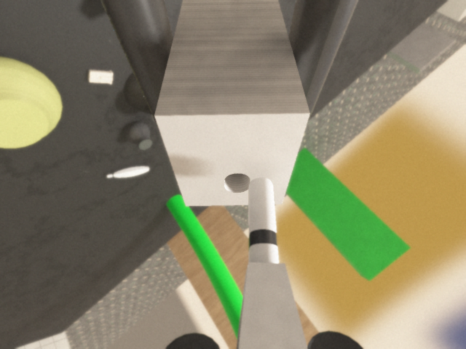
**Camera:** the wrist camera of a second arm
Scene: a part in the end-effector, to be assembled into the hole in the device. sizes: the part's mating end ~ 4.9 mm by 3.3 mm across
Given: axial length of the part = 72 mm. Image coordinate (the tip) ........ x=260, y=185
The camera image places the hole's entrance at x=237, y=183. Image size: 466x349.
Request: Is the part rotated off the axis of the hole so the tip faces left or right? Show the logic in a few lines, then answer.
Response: Tip at x=260, y=185
10 mm back along its center line: x=263, y=257
If it were straight, that would be at x=266, y=256
The difference has a component of 3.4 px left
At about 8.44 px/mm, that's 3.4 / 8.44 = 0.4 mm
Its back end leans asin(0.4 / 10) = 2° that way, so its tip points right
Final answer: right
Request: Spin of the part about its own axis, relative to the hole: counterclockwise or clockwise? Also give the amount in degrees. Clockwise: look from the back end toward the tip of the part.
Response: clockwise, 1°
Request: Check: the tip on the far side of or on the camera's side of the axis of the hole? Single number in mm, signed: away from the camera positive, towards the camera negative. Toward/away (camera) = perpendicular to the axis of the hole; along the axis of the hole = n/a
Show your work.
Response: Tip at x=260, y=185, hole at x=237, y=183
Gap along the axis ≈ 2.3 mm
Pushed straight in, it lands at x=258, y=172
Its miss has a component of 9.6 px towards the camera
Scale that way ≈ 3.71 px/mm
Offset = 9.6 / 3.71 = 2.6 mm
Final answer: -2.6
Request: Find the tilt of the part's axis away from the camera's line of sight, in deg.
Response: 58°
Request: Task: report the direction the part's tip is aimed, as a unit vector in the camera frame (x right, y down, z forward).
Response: [0.03, -0.83, 0.56]
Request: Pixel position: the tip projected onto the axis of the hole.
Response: x=237, y=196
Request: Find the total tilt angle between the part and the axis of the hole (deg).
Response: 2°
